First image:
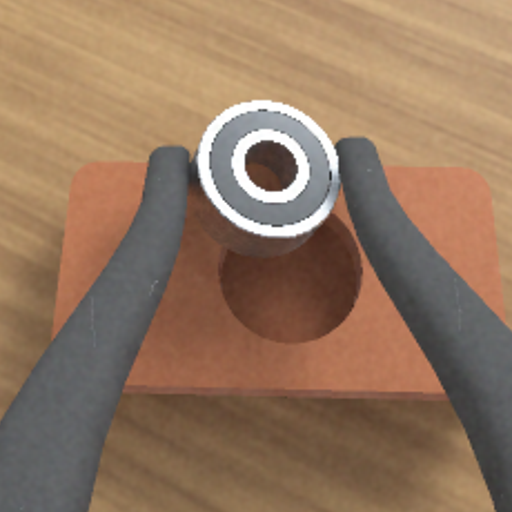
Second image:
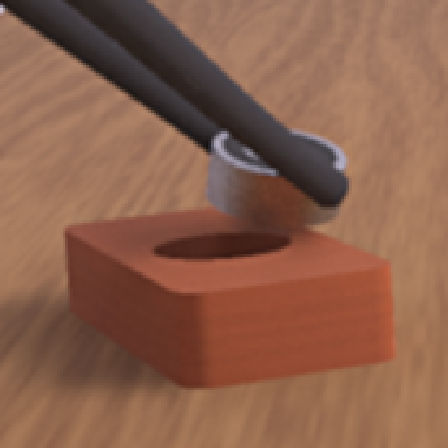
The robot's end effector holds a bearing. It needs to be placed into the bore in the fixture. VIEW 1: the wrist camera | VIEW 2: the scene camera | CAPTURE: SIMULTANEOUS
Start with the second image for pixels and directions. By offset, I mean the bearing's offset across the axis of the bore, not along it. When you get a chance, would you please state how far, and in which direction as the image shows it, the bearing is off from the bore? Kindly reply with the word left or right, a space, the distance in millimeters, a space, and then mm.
right 10.5 mm

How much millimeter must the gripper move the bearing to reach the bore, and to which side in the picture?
10.5 mm to the left
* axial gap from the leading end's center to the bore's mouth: 0.63 cm

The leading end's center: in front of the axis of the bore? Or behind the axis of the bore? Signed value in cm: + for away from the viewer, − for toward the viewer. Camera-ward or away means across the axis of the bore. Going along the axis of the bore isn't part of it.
1.06

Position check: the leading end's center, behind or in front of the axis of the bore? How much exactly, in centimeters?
behind, 1.06 cm
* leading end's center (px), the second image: (273, 200)

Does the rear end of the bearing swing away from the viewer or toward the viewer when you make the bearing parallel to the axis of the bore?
away

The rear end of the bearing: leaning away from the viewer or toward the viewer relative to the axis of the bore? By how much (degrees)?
toward, 12°
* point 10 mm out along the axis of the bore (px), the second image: (218, 194)
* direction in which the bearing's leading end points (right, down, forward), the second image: [-0.12, 0.93, 0.34]
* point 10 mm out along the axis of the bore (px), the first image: (291, 255)
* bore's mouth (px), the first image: (290, 268)

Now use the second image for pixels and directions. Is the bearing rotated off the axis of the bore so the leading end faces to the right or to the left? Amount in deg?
left, 10°
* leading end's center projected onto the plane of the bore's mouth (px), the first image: (256, 198)
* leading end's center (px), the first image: (256, 188)
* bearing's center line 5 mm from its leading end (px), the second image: (276, 177)
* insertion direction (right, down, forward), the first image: [0.02, 0.46, 0.89]
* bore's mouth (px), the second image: (222, 246)
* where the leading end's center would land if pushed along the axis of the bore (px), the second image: (275, 232)

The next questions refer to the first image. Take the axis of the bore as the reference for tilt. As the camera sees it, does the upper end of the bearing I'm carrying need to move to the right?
No

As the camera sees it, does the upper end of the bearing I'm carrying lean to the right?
Yes

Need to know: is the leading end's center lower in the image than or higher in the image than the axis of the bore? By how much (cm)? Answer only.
higher, 1.35 cm

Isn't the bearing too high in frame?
Yes
